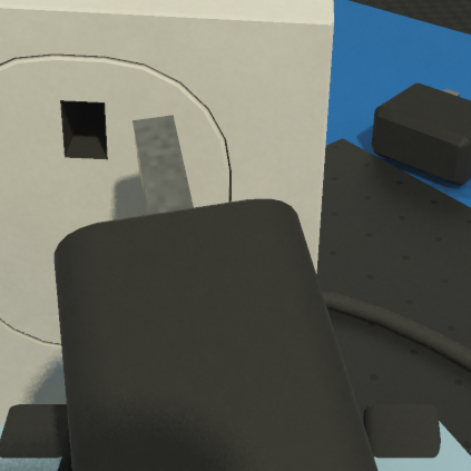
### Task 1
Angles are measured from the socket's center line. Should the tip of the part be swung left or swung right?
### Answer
It should be swung right.

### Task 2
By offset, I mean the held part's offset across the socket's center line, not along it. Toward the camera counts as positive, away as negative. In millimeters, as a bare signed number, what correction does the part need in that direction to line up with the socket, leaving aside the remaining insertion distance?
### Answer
-6.1

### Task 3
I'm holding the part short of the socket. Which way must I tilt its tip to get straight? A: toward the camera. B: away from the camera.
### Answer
B

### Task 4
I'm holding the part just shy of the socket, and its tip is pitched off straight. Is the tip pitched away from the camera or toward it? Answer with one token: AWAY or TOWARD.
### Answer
TOWARD

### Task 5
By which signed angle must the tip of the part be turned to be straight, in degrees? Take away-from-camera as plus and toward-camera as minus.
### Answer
+9°

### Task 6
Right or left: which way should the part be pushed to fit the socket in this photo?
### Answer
It should be pushed to the left.

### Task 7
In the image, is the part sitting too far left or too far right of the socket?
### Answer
Right

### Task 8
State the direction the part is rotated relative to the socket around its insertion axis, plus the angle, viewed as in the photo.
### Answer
counterclockwise, 3°

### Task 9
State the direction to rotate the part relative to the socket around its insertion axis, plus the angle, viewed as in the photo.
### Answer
clockwise, 3°
